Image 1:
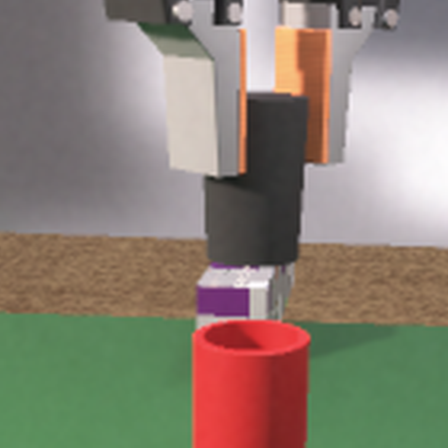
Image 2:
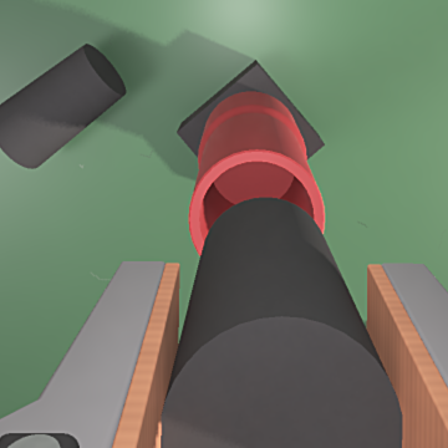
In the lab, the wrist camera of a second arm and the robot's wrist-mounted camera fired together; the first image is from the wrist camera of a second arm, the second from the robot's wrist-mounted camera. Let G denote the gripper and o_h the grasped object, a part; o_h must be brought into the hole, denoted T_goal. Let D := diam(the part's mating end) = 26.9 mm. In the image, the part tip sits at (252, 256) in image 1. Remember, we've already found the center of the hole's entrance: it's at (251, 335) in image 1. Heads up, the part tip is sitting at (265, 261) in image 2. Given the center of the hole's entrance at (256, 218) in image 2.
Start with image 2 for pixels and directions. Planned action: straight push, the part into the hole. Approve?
Not yet. Move the part 1 mm to the left and 1 mm away from the viewer. Then push it straight in.

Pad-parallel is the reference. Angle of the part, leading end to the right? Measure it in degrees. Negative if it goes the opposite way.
0
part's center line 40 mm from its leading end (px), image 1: (255, 109)
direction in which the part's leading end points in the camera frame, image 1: [-0.04, 0.96, 0.28]
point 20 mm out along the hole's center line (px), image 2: (259, 257)
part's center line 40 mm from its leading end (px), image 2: (279, 417)
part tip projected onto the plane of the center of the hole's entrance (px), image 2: (260, 215)
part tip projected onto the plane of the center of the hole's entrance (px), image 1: (251, 336)
